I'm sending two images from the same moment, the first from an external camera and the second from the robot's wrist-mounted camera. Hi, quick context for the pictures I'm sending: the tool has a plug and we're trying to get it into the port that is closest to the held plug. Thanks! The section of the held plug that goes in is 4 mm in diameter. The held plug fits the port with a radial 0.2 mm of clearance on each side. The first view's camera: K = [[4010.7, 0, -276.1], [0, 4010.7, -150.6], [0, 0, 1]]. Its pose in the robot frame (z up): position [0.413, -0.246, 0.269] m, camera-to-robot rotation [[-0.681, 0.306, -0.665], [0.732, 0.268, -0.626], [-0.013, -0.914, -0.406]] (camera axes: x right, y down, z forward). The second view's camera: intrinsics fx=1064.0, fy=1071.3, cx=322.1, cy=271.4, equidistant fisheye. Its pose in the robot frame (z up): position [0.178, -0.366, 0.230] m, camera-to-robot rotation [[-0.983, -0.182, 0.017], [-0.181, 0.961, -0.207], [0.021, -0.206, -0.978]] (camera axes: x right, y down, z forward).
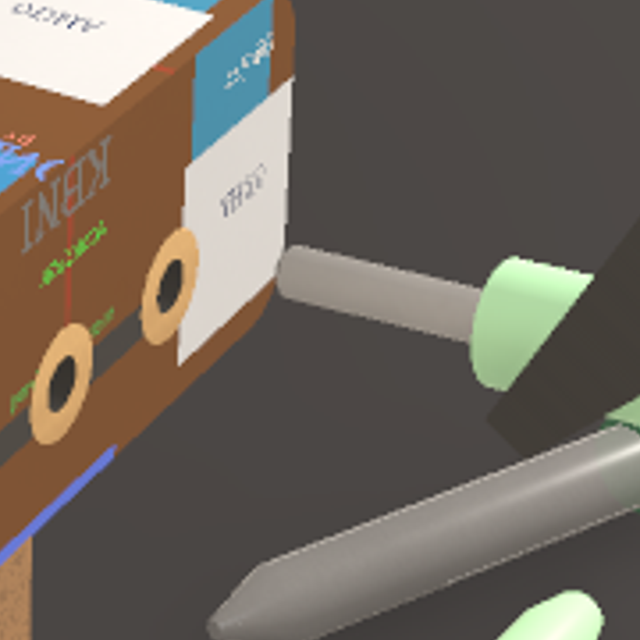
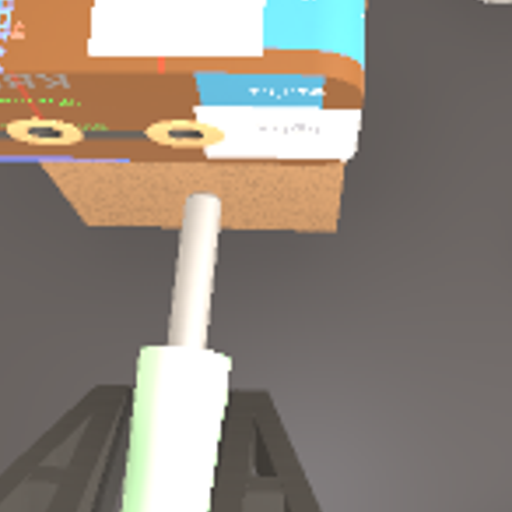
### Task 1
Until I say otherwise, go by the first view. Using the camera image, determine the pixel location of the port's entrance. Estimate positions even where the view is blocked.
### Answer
(170, 286)
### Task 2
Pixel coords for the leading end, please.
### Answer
(284, 269)
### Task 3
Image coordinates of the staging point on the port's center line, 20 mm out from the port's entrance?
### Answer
(412, 360)
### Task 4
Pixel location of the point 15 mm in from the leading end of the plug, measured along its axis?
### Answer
(464, 313)
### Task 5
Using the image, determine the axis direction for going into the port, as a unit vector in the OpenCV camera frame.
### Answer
[-0.83, -0.22, 0.51]
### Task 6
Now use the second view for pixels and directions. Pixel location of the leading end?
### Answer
(204, 196)
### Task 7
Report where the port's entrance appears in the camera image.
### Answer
(185, 134)
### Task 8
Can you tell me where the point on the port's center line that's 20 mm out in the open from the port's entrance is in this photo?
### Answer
(175, 307)
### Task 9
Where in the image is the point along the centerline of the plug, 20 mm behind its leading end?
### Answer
(183, 375)
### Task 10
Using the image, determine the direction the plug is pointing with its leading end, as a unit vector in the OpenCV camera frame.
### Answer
[0.08, -0.95, 0.30]
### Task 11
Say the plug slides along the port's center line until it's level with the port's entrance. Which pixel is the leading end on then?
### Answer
(208, 127)
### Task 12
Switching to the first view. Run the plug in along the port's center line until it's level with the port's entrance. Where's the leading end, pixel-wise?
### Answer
(188, 241)
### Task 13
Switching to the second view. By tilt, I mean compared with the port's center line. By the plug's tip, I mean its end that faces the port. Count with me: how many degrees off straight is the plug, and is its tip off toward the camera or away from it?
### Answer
5.0 degrees, away from the camera.
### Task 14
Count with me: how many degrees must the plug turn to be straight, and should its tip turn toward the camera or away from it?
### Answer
5.0 degrees, toward the camera.
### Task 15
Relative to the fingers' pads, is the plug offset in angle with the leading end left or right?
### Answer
Right
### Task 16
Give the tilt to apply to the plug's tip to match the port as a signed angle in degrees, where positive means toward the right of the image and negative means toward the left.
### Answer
-4.0°
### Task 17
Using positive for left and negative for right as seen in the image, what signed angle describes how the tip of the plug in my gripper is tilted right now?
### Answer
-4.0°
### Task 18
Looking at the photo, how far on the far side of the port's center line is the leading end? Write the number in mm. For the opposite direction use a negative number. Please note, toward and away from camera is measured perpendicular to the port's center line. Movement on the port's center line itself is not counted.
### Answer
-3
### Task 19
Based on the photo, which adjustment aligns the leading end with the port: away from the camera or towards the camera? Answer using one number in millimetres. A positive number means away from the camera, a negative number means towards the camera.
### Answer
+3
